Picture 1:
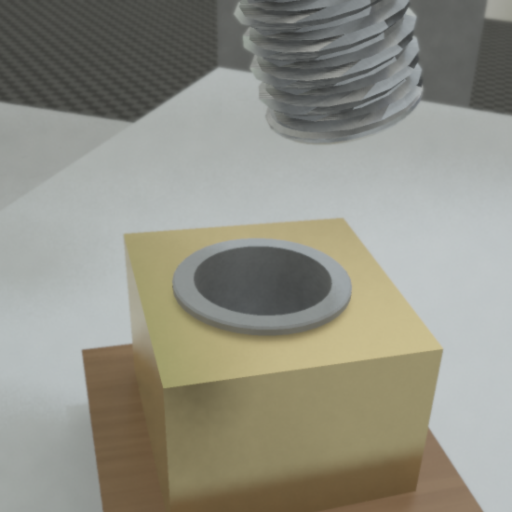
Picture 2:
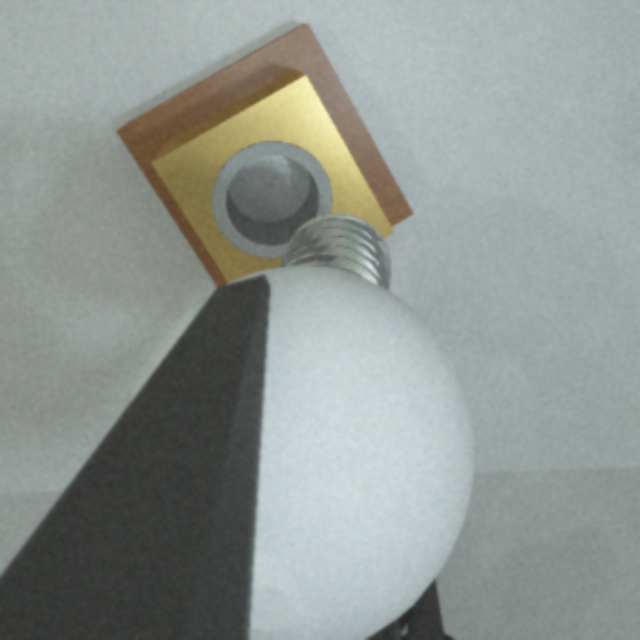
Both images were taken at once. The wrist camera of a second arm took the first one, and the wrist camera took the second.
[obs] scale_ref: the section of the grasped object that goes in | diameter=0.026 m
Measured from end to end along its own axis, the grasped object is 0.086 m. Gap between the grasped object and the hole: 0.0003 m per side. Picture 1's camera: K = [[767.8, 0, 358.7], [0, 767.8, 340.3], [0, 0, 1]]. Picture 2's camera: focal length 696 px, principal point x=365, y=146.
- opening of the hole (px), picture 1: x=263, y=278
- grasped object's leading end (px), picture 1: x=345, y=105
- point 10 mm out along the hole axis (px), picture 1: x=265, y=231
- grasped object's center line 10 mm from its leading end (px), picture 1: x=332, y=44
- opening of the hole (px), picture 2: x=273, y=201
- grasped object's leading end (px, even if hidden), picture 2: x=338, y=259
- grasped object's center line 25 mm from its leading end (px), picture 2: x=325, y=320
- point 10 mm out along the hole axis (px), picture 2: x=274, y=209
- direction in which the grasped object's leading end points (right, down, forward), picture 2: [0.07, -0.35, 0.94]
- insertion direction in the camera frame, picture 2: [-0.18, -0.16, 0.97]
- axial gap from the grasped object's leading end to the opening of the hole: 37 mm
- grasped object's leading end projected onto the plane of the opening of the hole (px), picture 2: x=321, y=218
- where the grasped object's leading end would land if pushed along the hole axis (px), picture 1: x=327, y=305
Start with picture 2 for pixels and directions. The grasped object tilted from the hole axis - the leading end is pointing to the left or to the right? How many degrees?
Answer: right, 17°
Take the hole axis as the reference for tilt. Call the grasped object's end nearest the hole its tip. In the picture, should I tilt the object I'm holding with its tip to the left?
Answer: Yes
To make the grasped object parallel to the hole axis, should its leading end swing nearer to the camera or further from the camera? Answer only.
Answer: further
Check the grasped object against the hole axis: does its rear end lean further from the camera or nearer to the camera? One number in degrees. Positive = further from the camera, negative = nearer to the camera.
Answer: +7
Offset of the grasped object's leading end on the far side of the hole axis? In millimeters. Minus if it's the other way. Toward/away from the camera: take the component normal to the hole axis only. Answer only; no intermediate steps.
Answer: +10
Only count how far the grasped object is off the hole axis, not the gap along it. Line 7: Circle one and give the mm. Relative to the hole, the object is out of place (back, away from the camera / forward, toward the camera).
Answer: Back, away from the camera, 10 mm
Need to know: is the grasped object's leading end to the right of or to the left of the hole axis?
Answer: right
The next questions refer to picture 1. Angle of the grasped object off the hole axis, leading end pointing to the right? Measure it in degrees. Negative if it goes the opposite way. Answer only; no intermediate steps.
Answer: +16
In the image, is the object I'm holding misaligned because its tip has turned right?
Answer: Yes
